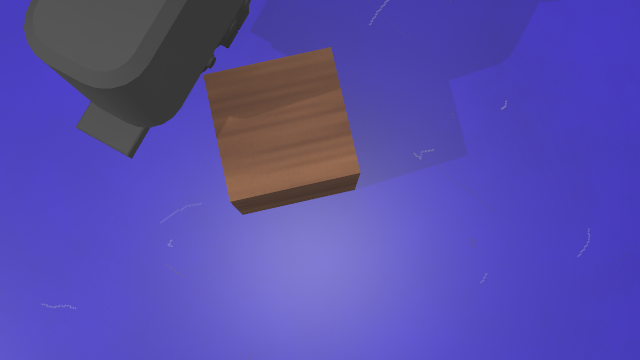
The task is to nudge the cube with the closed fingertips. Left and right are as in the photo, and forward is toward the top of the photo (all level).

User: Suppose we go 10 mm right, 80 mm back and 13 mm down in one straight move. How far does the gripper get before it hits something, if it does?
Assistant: About 1 mm
